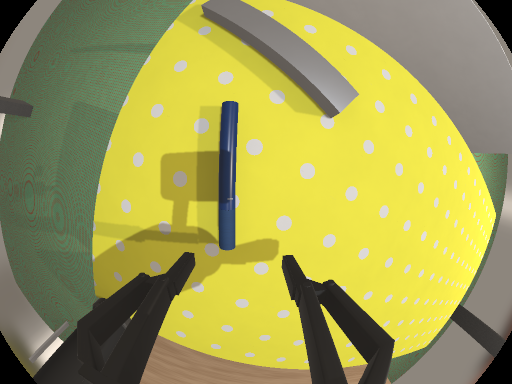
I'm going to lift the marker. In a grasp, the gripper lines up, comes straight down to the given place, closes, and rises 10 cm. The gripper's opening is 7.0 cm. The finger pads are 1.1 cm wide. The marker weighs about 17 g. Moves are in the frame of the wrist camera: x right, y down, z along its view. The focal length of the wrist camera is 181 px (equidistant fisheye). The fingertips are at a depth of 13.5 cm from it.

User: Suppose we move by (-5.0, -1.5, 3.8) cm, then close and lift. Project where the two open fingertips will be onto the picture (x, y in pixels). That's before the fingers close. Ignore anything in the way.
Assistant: (162, 229) and (226, 233)

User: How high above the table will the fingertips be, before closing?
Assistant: 0.6 cm

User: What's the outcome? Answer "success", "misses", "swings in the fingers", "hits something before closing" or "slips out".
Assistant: hits something before closing

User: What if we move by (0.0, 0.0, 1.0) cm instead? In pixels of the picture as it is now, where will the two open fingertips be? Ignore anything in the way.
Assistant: (198, 254) and (280, 257)

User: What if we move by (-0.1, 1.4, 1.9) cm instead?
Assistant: (201, 265) and (277, 268)
